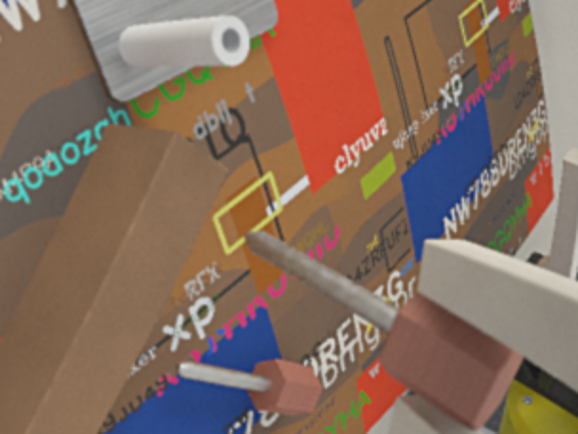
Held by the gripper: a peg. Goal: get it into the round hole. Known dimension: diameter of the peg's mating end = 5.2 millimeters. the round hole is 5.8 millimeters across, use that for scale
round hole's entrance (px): (231, 40)
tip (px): (248, 236)
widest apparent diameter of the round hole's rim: 26 px
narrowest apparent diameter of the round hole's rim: 19 px
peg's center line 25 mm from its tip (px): (335, 287)
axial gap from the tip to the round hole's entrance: 7 mm
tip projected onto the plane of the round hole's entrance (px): (227, 230)

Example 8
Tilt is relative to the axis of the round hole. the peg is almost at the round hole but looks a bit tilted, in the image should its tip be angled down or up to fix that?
its tip should be angled down.

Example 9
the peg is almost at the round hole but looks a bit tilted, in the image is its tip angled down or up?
its tip is angled up.

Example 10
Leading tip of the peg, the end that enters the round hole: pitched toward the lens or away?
Toward the lens

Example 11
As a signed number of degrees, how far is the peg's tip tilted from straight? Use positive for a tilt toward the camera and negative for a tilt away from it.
+8°

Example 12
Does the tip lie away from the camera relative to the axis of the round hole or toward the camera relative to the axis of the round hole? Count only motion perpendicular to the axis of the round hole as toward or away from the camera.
away

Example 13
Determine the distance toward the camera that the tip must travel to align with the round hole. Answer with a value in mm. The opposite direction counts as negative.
5
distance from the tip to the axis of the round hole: 43 mm
